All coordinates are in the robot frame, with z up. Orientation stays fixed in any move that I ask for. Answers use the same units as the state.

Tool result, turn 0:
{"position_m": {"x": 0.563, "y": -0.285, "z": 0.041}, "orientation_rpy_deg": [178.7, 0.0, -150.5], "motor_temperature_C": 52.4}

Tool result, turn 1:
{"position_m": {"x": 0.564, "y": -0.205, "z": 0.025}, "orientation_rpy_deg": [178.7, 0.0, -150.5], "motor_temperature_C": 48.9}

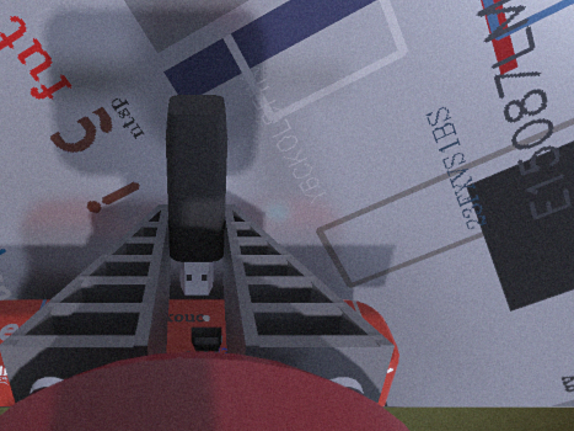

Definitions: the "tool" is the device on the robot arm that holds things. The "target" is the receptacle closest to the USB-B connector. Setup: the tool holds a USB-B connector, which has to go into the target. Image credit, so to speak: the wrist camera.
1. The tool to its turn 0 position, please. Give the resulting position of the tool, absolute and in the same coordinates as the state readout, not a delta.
{"x": 0.563, "y": -0.285, "z": 0.041}
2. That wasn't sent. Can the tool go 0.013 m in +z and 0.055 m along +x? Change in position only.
{"x": 0.055, "y": 0.000, "z": 0.013}
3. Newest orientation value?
[178.7, 0.0, -150.5]
